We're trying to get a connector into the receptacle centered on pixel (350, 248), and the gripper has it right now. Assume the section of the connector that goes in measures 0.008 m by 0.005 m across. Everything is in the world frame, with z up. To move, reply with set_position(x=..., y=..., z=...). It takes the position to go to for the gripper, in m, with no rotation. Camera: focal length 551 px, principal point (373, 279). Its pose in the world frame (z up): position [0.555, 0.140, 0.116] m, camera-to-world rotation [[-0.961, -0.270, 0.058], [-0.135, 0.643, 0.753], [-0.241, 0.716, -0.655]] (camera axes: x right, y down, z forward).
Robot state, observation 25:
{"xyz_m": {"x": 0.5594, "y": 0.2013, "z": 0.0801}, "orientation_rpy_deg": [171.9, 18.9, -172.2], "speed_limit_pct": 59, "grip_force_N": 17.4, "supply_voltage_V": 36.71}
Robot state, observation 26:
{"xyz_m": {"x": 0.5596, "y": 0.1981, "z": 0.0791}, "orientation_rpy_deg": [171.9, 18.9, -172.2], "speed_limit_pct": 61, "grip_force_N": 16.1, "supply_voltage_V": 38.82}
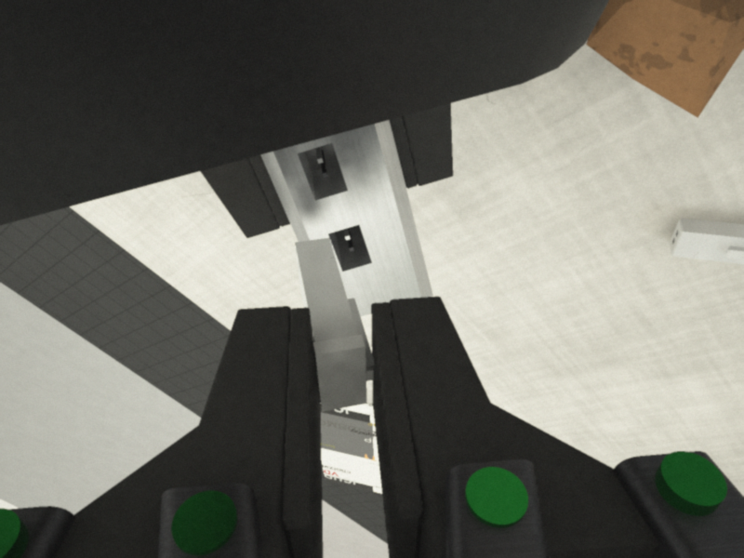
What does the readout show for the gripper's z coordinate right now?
0.0791 m
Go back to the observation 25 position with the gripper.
set_position(x=0.5594, y=0.2013, z=0.0801)
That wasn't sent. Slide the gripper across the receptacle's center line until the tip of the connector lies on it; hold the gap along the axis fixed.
set_position(x=0.5530, y=0.2020, z=0.0774)
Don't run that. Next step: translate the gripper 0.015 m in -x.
set_position(x=0.5446, y=0.1981, z=0.0791)
